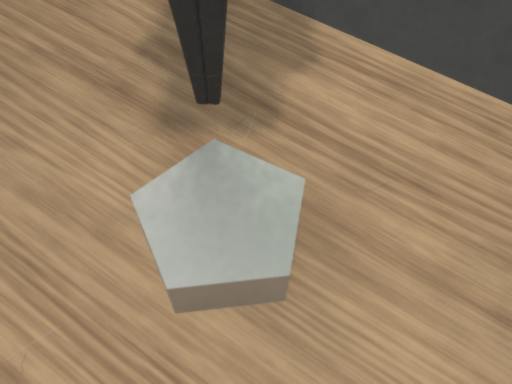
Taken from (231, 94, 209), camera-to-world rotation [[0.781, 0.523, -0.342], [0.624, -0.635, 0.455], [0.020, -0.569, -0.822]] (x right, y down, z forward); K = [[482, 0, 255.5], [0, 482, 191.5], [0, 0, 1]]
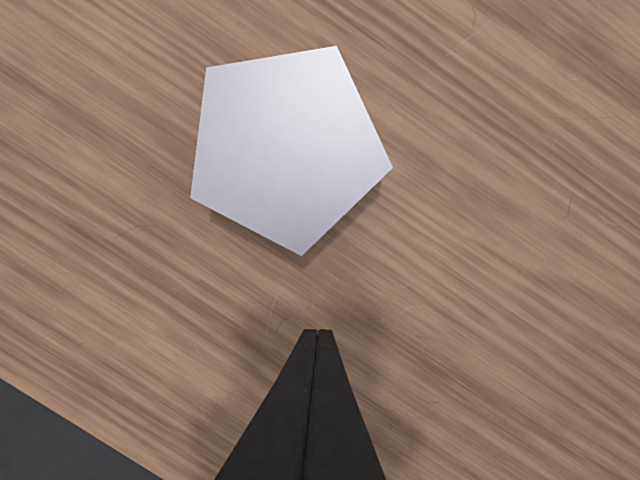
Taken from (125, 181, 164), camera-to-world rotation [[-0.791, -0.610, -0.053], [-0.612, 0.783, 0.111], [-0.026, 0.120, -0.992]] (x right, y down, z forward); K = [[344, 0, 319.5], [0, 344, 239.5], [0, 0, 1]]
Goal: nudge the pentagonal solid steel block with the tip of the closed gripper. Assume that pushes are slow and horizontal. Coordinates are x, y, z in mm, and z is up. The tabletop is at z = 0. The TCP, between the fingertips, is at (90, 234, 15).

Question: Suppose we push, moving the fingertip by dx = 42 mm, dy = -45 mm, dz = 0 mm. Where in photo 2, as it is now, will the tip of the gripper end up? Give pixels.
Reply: (304, 203)

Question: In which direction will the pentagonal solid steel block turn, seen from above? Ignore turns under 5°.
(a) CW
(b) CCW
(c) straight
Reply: c

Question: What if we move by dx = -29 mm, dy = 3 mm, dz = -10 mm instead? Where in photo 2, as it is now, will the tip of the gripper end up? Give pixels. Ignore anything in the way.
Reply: (361, 371)

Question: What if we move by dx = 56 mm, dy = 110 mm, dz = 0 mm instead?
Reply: (85, 441)
